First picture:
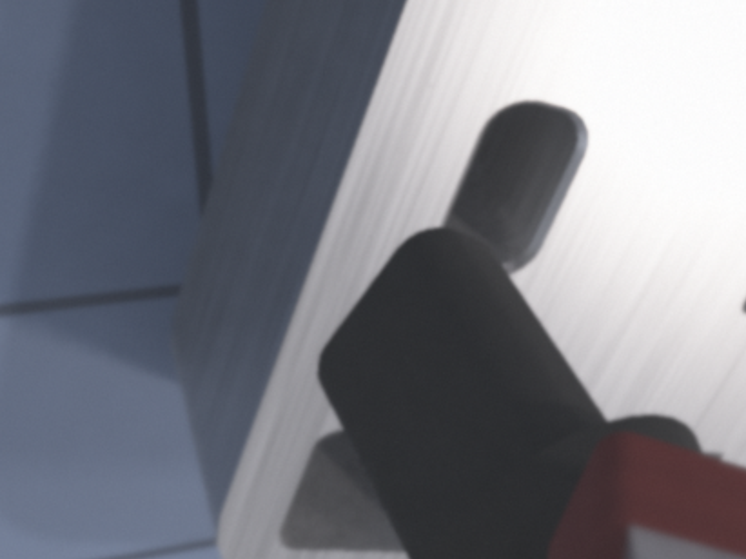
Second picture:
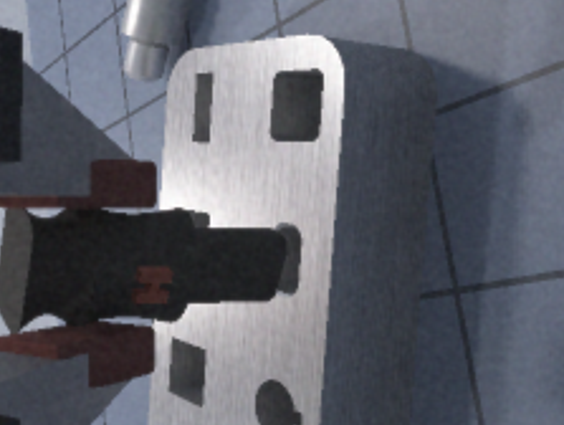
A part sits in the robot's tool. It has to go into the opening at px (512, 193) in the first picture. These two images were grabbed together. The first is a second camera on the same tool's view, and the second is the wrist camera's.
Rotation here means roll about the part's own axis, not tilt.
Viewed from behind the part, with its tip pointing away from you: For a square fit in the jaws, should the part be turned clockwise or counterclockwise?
Counterclockwise

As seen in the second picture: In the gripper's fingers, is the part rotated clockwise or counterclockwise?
Clockwise

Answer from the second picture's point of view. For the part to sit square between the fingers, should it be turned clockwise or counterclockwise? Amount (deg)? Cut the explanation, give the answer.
Counterclockwise, 21 deg

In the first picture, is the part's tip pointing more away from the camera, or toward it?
Away
